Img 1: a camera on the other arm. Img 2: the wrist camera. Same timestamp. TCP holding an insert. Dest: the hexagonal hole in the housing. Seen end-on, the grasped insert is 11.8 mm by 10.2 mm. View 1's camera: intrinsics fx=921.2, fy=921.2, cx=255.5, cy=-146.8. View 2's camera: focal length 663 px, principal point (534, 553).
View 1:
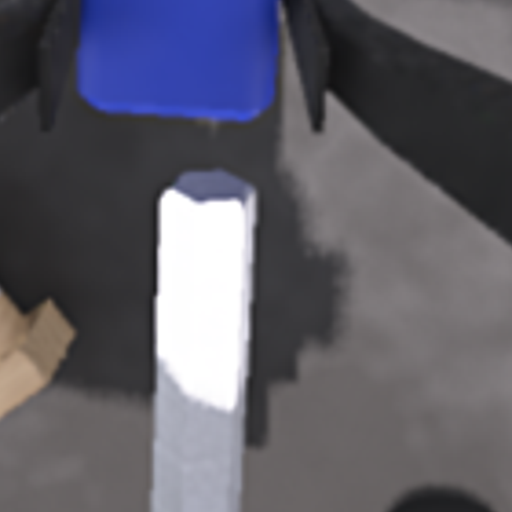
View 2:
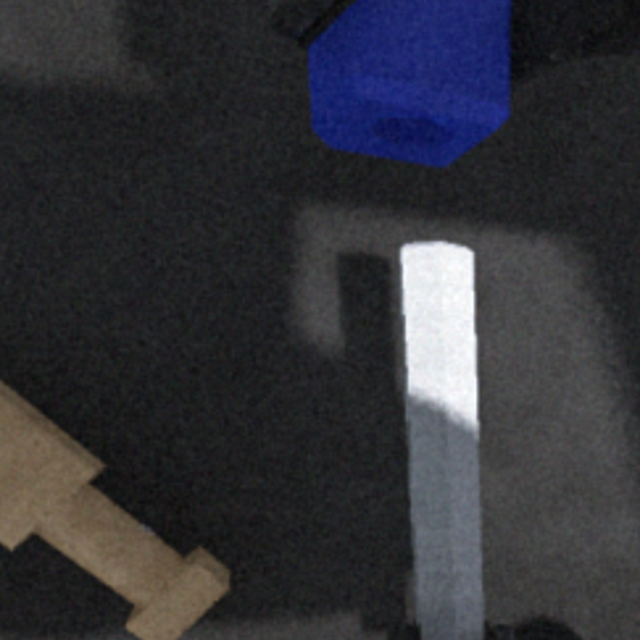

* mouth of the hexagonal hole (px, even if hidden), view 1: (181, 87)
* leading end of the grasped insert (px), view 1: (210, 186)
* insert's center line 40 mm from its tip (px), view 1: (197, 480)
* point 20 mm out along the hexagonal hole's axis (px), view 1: (176, 239)
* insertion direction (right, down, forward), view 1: [0.05, -0.99, -0.15]
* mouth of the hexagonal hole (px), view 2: (412, 132)
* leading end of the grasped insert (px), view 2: (434, 249)
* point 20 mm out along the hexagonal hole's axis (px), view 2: (416, 288)
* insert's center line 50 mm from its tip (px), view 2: (447, 575)
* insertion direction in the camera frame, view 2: [0.02, -0.97, -0.25]
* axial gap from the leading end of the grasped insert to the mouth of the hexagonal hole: 14.1 mm
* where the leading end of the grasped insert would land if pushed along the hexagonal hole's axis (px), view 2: (432, 143)
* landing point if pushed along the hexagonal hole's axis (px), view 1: (214, 81)

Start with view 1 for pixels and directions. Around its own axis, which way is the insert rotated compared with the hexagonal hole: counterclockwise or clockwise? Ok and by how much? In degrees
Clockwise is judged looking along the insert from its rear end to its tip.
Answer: counterclockwise, 12°

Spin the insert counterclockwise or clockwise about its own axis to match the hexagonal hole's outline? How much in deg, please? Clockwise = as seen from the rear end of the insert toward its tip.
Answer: clockwise, 12°

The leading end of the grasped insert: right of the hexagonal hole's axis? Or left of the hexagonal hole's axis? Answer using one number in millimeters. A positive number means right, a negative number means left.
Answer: 4.0

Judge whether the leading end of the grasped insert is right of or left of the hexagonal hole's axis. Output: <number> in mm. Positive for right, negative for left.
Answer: 4.0

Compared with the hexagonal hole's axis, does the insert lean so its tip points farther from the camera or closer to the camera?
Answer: farther

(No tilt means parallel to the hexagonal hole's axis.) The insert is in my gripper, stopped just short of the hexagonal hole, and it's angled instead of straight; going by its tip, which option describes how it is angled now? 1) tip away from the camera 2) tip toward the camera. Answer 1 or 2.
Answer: 1

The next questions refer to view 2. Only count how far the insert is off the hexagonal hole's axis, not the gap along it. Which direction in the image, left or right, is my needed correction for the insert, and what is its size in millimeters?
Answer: Left, 2.7 mm

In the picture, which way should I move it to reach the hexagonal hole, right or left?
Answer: left
